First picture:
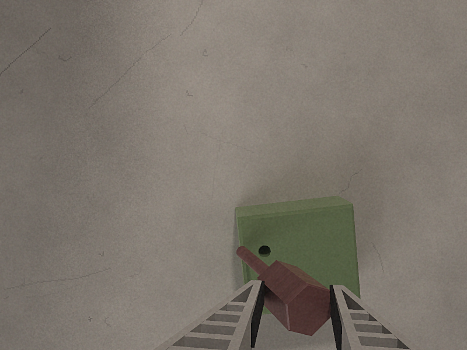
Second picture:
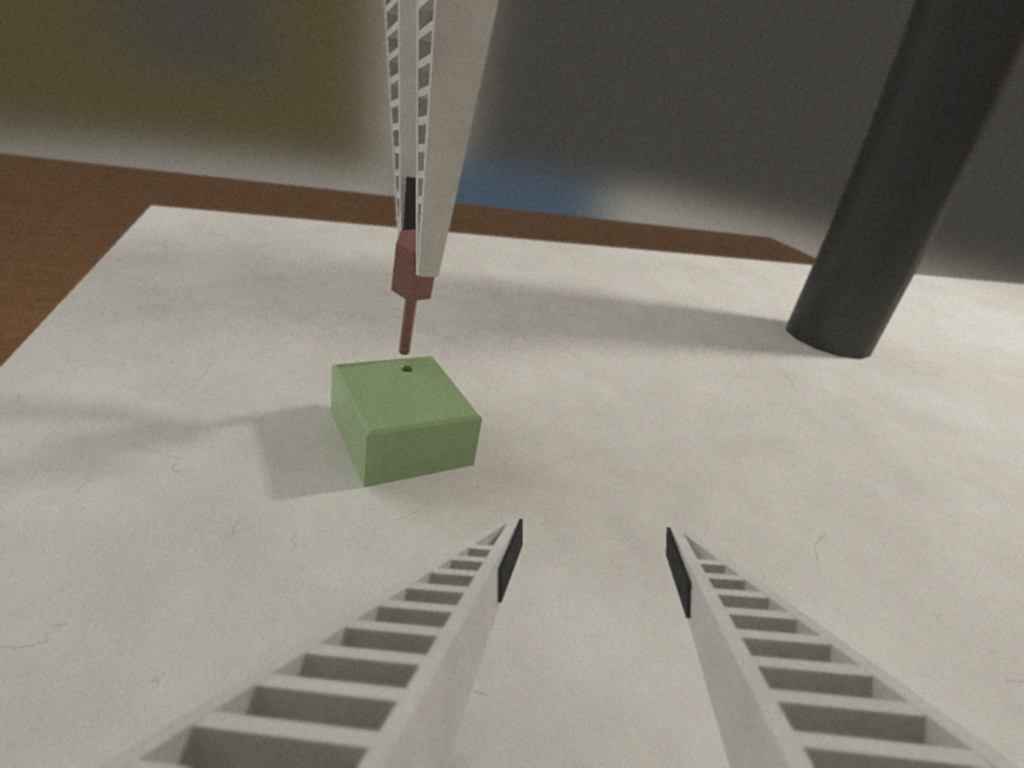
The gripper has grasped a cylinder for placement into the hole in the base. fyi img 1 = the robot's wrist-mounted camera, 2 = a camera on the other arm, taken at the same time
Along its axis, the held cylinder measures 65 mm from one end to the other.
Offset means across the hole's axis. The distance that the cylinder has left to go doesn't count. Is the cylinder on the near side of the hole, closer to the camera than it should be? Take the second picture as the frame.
No
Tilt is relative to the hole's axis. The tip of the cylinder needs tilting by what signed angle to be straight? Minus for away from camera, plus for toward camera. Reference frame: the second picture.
+18°
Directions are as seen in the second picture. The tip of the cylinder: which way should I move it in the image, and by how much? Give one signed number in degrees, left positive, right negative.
-2°
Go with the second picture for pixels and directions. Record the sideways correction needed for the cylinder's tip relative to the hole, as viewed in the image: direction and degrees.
Right, 2°
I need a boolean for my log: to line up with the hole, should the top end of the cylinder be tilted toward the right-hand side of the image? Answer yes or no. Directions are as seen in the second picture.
no
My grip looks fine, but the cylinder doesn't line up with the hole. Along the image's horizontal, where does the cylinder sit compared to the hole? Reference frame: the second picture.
To the left of it.
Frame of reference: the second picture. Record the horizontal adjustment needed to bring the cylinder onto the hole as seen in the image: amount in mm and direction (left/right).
2.0 mm right
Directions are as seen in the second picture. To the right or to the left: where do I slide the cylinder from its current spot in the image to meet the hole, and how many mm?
To the right, 2.0 mm
